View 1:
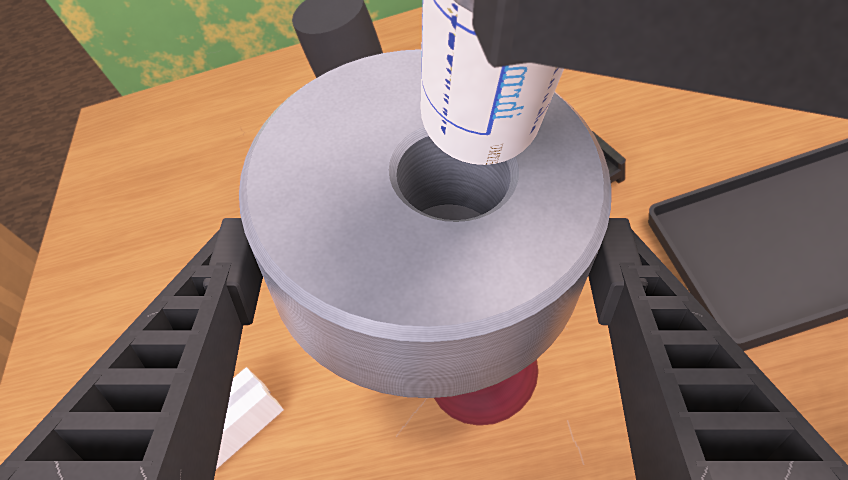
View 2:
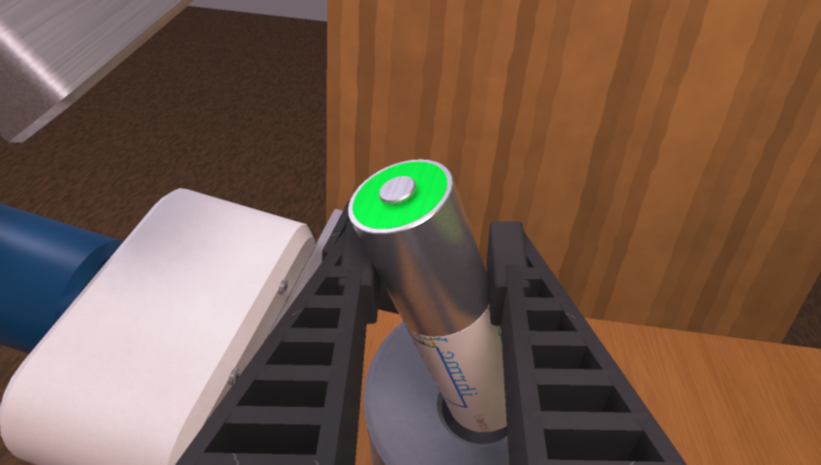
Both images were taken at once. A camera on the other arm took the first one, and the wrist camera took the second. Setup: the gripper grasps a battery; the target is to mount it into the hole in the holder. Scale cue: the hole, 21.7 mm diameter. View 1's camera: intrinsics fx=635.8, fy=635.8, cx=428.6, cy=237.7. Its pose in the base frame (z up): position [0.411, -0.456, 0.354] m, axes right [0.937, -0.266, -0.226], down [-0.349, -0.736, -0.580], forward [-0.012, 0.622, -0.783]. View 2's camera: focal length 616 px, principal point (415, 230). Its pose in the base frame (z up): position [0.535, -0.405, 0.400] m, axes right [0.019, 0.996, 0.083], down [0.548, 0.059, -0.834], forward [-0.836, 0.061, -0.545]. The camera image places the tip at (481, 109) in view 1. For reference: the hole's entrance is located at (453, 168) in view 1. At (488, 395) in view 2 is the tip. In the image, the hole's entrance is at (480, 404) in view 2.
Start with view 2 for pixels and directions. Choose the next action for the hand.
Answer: Tilt the battery's rear end 17 degrees to the right, pivoting on its tip. Move the battery 1.7 mm to the left and 4.5 mm further from the camera. Then guide it straight in.
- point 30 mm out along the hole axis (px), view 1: (460, 38)
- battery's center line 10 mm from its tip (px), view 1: (487, 79)
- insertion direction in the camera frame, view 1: [0.00, 0.56, 0.83]
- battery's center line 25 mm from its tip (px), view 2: (462, 337)
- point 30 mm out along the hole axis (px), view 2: (487, 343)
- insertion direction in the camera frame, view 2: [0.02, 0.70, 0.71]
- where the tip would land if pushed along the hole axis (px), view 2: (484, 420)
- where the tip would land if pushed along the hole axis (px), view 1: (476, 160)
